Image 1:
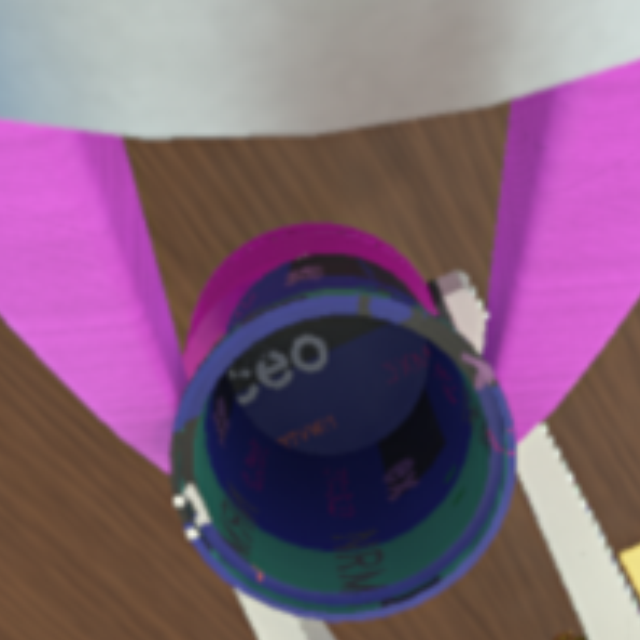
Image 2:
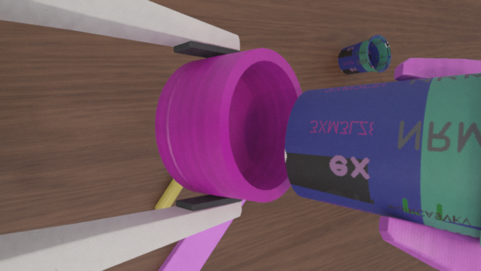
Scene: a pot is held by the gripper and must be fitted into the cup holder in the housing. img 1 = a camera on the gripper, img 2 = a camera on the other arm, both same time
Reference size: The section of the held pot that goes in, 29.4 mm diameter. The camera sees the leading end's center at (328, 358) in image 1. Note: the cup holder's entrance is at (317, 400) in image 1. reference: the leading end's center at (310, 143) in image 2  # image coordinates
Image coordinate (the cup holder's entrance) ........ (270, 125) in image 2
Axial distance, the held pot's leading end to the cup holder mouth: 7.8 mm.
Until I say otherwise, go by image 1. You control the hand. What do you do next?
Tilt the pot's tail end 4° away from the viewer, pivoting on its leading end. Move the pot 9.2 mm away from the viewer. Then slide it straight in.

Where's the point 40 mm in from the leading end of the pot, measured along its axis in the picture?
(342, 461)

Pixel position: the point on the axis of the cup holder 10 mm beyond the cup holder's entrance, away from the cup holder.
(318, 427)

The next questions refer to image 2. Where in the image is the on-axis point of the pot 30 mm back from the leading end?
(434, 151)

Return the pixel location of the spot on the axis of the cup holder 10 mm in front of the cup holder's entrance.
(303, 125)

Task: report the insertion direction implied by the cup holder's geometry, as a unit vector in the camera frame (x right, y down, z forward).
[-0.78, 0.00, 0.63]

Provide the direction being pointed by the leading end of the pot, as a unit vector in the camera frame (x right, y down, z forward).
[-0.82, -0.05, 0.58]

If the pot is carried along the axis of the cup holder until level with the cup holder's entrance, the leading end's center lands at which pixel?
(285, 143)

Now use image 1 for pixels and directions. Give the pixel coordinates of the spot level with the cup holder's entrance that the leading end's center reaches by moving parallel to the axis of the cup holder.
(326, 339)

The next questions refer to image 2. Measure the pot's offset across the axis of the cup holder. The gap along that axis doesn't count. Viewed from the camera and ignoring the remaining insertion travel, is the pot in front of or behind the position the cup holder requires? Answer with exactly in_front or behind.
behind
